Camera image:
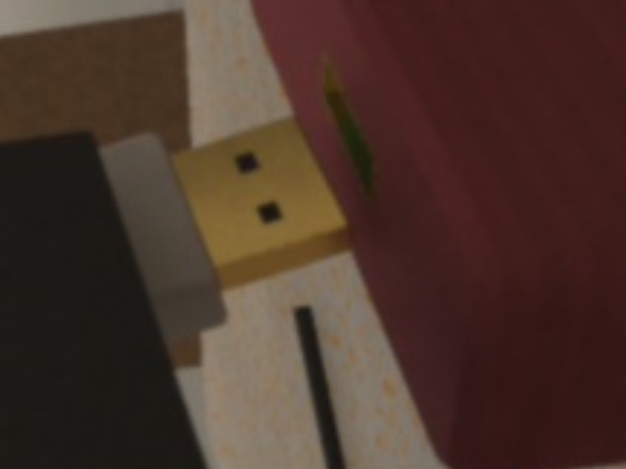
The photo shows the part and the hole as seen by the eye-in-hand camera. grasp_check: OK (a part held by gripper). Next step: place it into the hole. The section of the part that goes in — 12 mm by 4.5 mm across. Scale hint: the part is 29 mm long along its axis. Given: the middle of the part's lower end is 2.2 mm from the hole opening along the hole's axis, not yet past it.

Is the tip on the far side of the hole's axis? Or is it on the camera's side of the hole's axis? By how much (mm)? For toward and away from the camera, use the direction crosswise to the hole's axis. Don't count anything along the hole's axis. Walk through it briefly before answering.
Tip at x=324, y=180, hole at x=347, y=126
Gap along the axis ≈ 2.2 mm
Pushed straight in, it lands at x=350, y=176
Its miss has a component of 7.9 px away from the camera
Scale that way ≈ 2.9 px/mm
Offset = 7.9 / 2.9 = 2.7 mm
So: far side, 2.7 mm
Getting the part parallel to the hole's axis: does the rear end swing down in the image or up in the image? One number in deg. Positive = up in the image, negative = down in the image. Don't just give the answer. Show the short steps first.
Tip at x=324, y=180
10 mm back along its center line: x=214, y=216
If it were straight, that would be at x=209, y=195
The difference has a component of 21.5 px down in the image
At about 11.73 px/mm, that's 21.5 / 11.73 = 1.8 mm
Its rear end leans asin(1.8 / 10) = 10° that way, so its tip points up in the image
So: +10
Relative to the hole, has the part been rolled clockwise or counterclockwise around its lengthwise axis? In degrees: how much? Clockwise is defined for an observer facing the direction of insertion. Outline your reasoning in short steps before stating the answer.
Across its tip, its midline runs from x=297, y=126 to x=353, y=237
Matched to the hole, that would run from x=298, y=131 to x=352, y=232
So it's rolled about 8° clockwise
So: clockwise, 8°
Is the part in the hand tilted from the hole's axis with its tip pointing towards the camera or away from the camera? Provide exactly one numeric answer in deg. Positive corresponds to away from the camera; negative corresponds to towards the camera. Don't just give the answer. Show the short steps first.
If it were straight, the part would be seen about 77° from end-on
It's seen about 83° from end-on
Its rear end leans 83 - 77 = 6° away from the camera, so its tip points towards the camera
So: -6
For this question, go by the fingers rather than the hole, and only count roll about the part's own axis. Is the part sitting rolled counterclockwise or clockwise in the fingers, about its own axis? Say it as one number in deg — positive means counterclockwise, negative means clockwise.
+1
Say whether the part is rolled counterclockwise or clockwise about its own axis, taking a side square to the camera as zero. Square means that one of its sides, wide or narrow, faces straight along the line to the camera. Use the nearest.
counterclockwise
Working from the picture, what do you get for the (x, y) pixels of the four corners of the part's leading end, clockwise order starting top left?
x=294, y=112, x=350, y=224, x=355, y=250, x=300, y=139
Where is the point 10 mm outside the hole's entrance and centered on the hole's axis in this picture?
x=230, y=142
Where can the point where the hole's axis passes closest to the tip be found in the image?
x=321, y=130
